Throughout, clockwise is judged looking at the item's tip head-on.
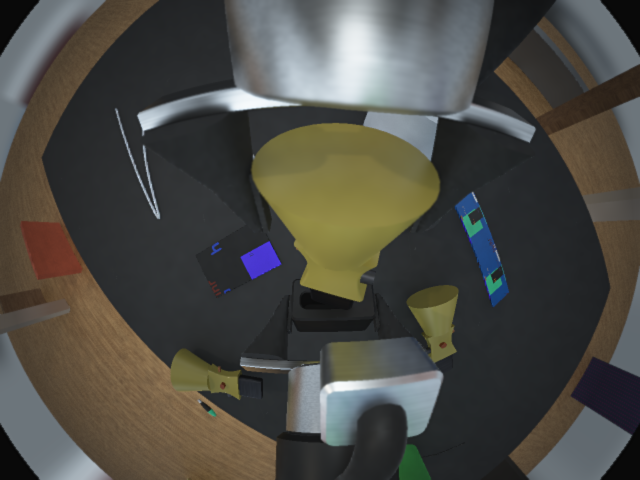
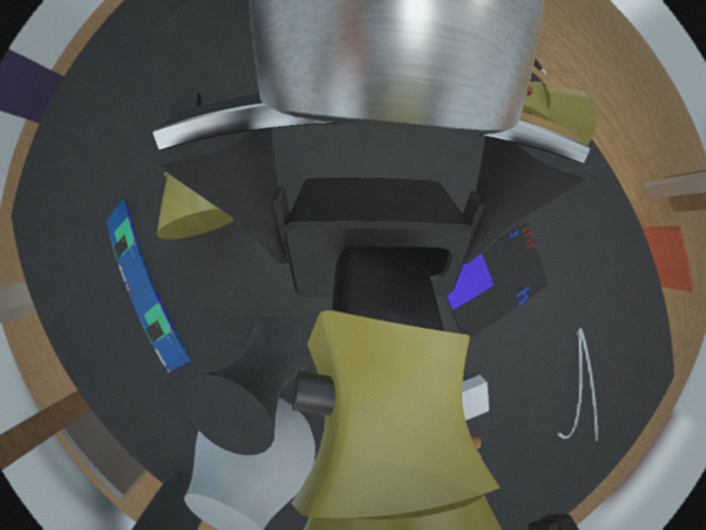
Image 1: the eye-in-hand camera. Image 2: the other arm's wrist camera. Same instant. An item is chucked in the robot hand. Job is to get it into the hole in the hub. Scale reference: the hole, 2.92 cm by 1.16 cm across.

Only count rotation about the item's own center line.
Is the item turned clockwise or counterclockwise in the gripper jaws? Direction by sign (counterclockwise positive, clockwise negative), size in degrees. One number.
18
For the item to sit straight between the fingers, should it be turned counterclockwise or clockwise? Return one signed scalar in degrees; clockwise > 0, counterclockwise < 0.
18
